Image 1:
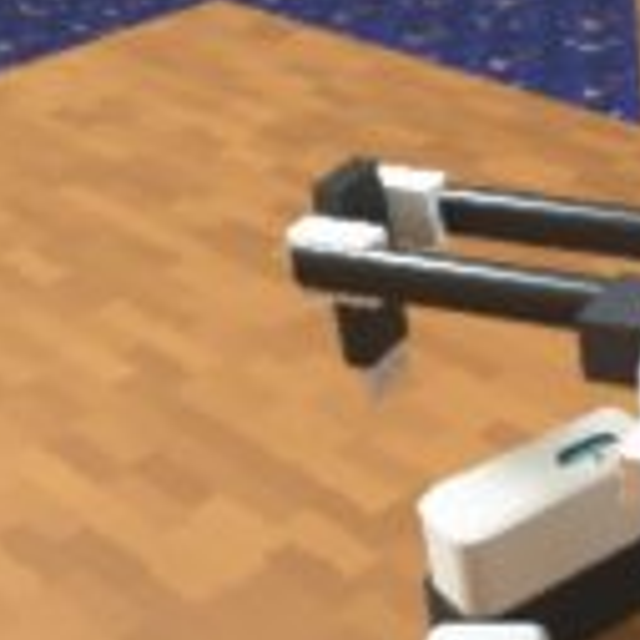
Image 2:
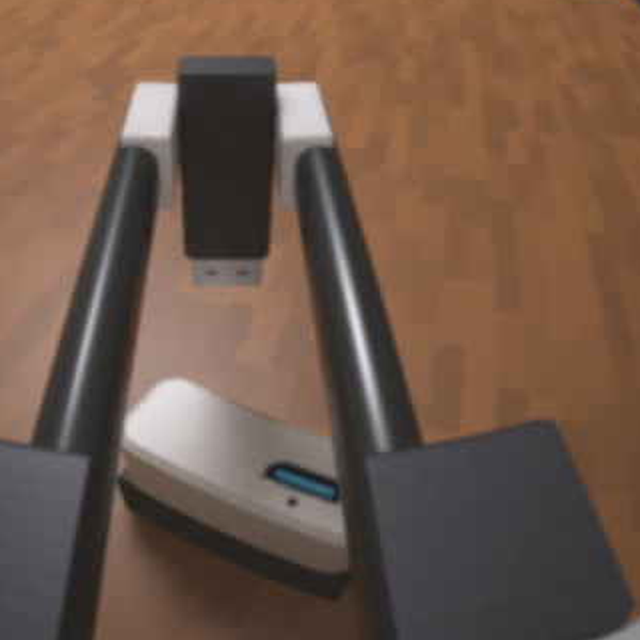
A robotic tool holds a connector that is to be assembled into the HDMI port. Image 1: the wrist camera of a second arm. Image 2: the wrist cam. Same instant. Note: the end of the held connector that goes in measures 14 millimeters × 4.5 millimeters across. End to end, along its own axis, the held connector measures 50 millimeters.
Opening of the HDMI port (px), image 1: (585, 448)
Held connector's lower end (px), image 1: (384, 384)
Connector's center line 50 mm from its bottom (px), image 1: (345, 175)
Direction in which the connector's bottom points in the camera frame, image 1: [0.07, 0.89, 0.45]
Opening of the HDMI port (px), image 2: (305, 481)
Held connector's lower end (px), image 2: (227, 279)
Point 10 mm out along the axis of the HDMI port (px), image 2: (310, 459)
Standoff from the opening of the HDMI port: 17.9 mm
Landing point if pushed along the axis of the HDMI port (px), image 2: (227, 331)
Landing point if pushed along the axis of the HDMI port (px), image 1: (397, 452)
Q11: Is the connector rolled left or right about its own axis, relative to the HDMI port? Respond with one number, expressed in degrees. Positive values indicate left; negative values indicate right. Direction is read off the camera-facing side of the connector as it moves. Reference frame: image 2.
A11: -30
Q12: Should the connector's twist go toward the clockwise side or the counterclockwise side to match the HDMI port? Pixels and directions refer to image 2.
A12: clockwise
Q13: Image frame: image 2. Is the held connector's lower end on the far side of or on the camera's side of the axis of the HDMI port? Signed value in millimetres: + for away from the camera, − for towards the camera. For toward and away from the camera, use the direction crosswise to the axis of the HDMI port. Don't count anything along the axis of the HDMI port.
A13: +37.9
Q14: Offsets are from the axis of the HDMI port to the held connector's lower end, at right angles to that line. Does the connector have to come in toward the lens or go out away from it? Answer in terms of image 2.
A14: in
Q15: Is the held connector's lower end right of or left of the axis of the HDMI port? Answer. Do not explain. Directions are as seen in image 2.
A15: Left
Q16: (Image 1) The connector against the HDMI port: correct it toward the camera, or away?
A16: toward the camera
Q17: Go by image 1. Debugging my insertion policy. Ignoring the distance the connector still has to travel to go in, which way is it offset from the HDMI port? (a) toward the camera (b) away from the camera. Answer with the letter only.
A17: b
